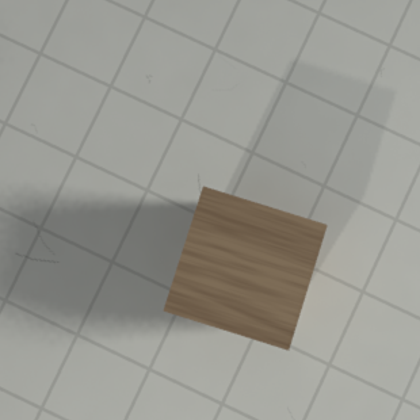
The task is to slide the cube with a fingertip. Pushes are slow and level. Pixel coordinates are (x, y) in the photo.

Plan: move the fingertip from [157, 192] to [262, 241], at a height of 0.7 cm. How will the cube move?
It slides, and turns clockwise by about 25° (seen from above).
